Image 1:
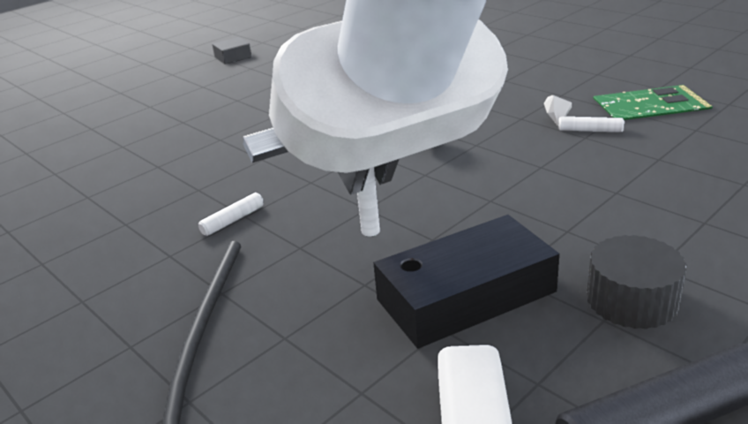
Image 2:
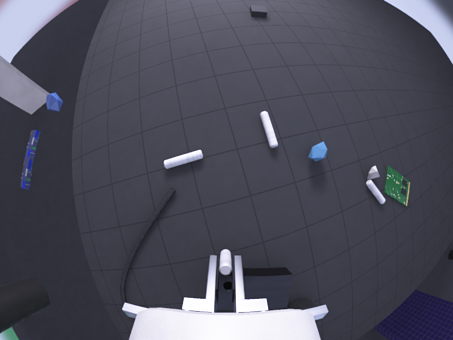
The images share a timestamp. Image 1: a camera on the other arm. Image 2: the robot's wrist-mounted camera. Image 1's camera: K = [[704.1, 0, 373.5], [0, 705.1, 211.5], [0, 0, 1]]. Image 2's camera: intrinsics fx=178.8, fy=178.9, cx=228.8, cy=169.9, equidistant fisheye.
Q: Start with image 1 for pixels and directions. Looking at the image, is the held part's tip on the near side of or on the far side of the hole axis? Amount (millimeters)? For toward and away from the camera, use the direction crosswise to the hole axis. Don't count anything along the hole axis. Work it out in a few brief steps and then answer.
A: Image 1: tip at x=370, y=232, hole at x=411, y=264
Image 2: tip at x=225, y=253, hole at x=228, y=286
Let g be the gap along the axis, d the offset away from image 1's camera, and s the offset to the right in image 1
s ≈ -17.4 mm
In image 1 it looks 16.3 mm out along the axis: 0.81 g + 0.59 d + 0.02 s = 16.3
In image 2 it looks -29.2 mm out along the axis: 0.46 g - 0.78 d + 0.43 s = -29.2
Solving: g = 0.2 mm, d = 28.0 mm
Answer: Far side, 28.0 mm
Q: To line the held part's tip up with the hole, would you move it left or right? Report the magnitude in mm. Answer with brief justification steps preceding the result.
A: Tip at x=370, y=232, hole at x=411, y=264
Gap along the axis ≈ 0.2 mm
Pushed straight in, it lands at x=370, y=233
Its miss has a component of 37.6 px left
Scale that way ≈ 2.16 px/mm
Offset = 37.6 / 2.16 = 17.4 mm
Answer: Right, 17.4 mm
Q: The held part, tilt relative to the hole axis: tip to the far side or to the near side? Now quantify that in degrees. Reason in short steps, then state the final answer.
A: If it were straight, the held part would be seen about 57° from end-on
It's seen about 57° from end-on
Its rear end leans 57 - 57 = 0°
Answer: 0°
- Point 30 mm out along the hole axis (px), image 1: x=407, y=207
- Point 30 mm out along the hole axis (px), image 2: x=228, y=302
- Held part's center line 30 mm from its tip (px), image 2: x=225, y=265
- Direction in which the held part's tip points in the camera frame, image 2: [-0.02, 0.18, 0.98]
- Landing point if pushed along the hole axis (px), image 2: x=225, y=253
